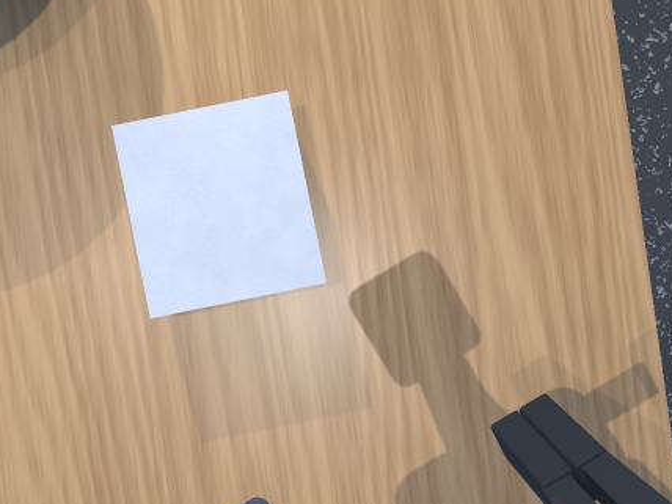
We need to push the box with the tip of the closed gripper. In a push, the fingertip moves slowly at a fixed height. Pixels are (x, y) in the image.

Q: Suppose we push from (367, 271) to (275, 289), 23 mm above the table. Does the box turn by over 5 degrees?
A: Yes
